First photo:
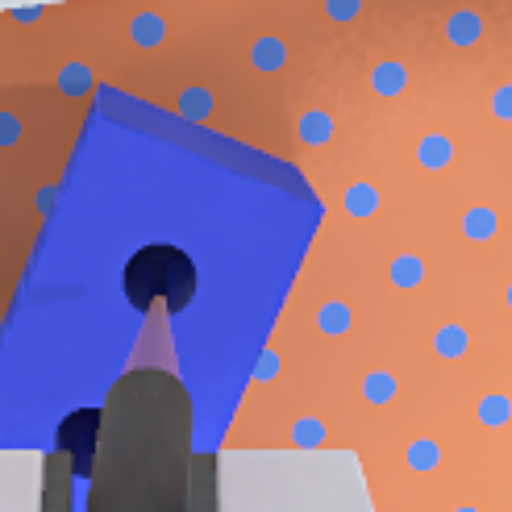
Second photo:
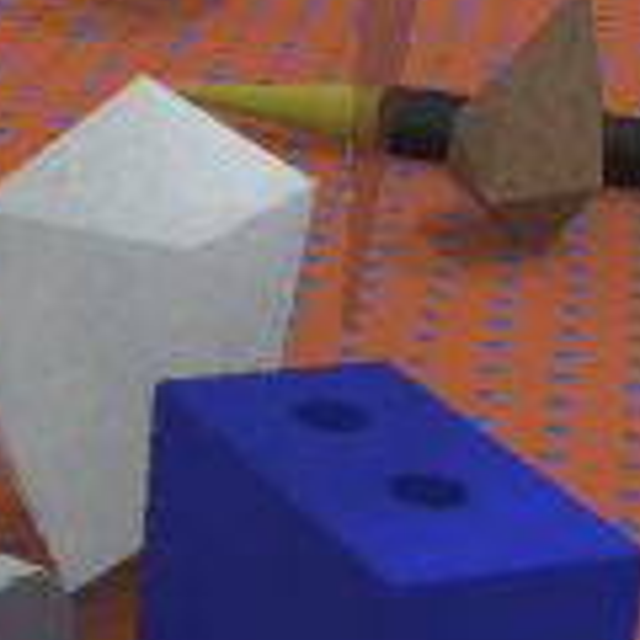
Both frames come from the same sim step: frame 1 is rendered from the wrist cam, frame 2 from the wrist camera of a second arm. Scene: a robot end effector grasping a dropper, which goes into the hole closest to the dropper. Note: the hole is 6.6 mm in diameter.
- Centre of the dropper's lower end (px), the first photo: (159, 300)
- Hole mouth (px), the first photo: (159, 280)
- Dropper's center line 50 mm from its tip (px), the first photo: (141, 468)
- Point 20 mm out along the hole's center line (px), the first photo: (163, 319)
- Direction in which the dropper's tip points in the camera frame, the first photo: [0.06, -0.33, 0.94]
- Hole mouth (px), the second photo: (334, 416)
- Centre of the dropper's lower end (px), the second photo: (347, 326)
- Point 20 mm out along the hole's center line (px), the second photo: (358, 175)
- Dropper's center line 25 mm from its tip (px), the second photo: (385, 18)
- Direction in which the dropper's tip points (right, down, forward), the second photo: [-0.08, 0.87, 0.49]
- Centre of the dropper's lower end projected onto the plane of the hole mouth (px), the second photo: (337, 418)
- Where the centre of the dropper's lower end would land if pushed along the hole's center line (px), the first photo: (158, 286)

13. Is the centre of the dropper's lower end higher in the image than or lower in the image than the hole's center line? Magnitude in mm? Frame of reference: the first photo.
Lower, 1 mm

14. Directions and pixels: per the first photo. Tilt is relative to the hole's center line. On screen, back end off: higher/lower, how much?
Lower, 3°

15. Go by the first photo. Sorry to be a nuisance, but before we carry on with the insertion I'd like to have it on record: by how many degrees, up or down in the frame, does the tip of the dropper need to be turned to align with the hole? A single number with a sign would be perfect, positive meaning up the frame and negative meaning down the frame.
-3°

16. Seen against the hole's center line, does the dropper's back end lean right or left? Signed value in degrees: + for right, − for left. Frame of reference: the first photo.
-2

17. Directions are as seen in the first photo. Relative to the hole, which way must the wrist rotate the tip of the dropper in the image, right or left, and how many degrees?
Left, 2 degrees
